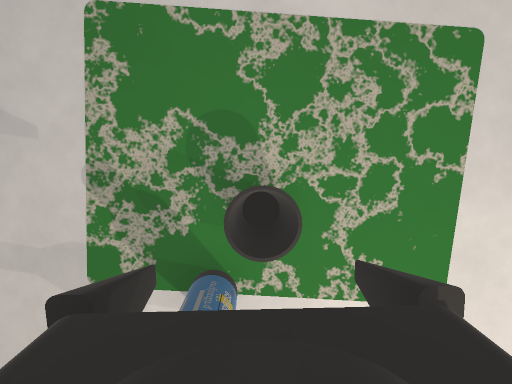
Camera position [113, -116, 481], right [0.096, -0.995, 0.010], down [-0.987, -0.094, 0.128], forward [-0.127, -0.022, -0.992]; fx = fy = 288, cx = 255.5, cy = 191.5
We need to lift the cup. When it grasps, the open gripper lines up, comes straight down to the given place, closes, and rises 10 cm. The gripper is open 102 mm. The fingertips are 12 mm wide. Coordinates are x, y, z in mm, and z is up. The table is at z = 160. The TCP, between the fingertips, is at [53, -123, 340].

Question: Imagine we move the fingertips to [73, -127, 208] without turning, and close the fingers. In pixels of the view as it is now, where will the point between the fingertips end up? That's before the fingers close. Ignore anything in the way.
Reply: [260, 197]

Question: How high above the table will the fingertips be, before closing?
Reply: 48 mm

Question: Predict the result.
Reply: It's held firmly, and lifts cleanly.

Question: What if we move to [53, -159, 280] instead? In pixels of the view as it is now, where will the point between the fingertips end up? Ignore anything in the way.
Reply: [304, 243]

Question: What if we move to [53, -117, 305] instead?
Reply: [246, 249]
